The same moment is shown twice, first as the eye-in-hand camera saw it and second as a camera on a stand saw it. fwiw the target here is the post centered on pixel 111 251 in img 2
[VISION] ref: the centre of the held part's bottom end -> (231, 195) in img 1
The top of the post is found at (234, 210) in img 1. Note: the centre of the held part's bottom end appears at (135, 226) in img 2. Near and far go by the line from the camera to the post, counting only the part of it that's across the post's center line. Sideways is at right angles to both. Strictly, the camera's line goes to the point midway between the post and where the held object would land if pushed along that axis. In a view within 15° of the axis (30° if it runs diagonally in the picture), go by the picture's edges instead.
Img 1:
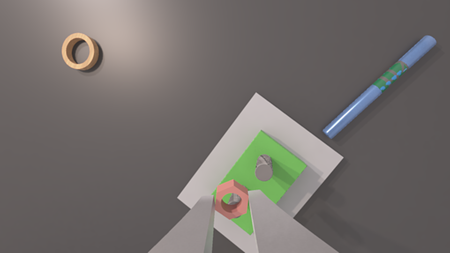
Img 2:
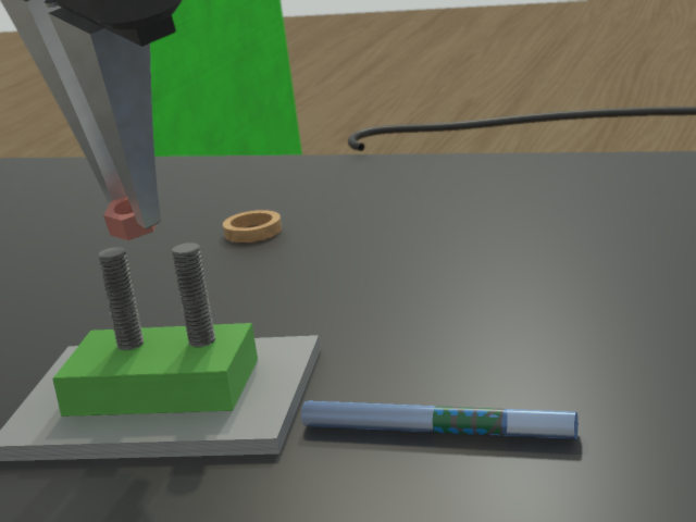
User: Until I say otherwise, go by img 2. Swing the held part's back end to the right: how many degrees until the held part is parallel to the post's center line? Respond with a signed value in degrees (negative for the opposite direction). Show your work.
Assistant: Leading end at (135, 226)
10 mm back along its center line: (127, 202)
If it were straight, that would be at (130, 200)
The difference has a component of 3.1 px to the left
At about 2.92 px/mm, that's 3.1 / 2.92 = 1.1 mm
Its back end leans asin(1.1 / 10) = 6° that way, so its leading end points to the right
=> 6

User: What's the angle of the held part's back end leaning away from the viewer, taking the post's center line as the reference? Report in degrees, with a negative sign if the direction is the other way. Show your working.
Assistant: Leading end at (135, 226)
10 mm back along its center line: (127, 202)
If it were straight, that would be at (130, 200)
The difference has a component of 1.5 px toward the viewer
At about 0.85 px/mm, that's 1.5 / 0.85 = 1.8 mm
Its back end leans asin(1.8 / 10) = 10° that way, so its leading end points away from the viewer
=> -10

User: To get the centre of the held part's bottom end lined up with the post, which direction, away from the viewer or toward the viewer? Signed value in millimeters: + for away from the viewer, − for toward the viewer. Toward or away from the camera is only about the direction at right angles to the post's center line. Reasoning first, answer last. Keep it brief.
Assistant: Img 2: leading end at (135, 226), post at (111, 251)
Img 1: leading end at (231, 195), post at (234, 210)
Let g be the gap along the axis, d the offset away from img 2's camera, and s the offset to the right in img 2
s ≈ 9.7 mm
In img 2 it looks 7.0 mm out along the axis: 0.94 g + 0.33 d = 7.0
In img 1 it looks -3.9 mm across the axis (right is positive): -1.0 d - 0.06 s = -3.9
Solving: g = 6.3 mm, d = 3.3 mm
=> -3.3
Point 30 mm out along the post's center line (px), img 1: (226, 234)
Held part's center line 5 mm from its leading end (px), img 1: (231, 199)
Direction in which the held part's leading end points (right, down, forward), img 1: [0.00, -0.20, 0.98]
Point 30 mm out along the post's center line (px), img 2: (95, 170)
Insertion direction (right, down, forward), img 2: [0.12, 0.92, 0.36]
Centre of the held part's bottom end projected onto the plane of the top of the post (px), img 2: (138, 243)
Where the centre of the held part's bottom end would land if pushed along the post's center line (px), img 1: (232, 191)
